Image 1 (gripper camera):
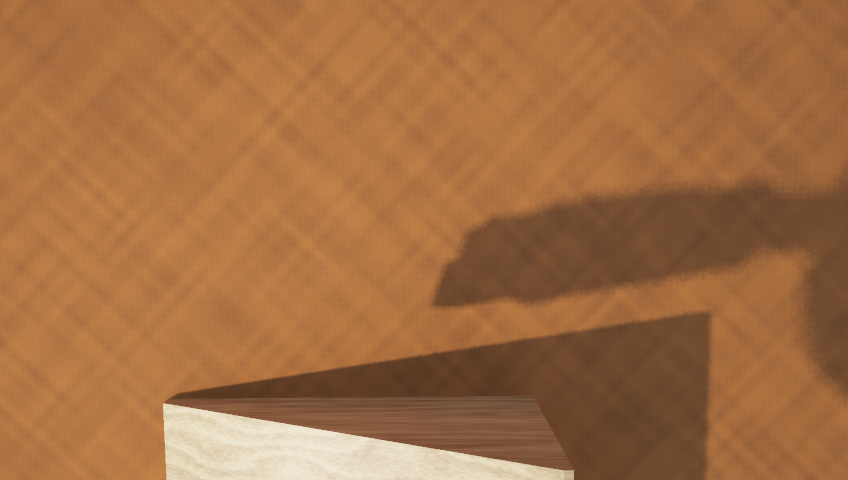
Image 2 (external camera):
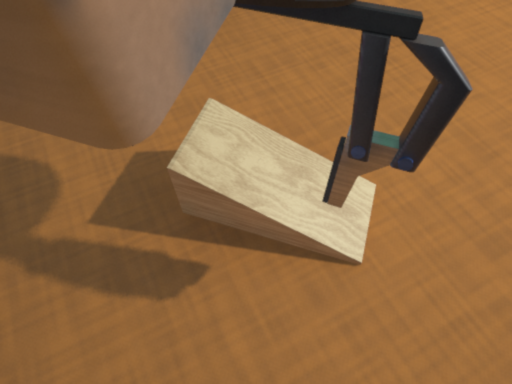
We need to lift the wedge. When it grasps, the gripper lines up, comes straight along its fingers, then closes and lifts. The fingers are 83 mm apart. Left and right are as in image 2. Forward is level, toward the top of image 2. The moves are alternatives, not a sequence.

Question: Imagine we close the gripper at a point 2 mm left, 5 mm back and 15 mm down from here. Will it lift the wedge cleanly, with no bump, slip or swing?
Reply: No.

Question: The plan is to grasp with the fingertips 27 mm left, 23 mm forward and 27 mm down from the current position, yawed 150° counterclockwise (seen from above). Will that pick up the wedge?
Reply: No.
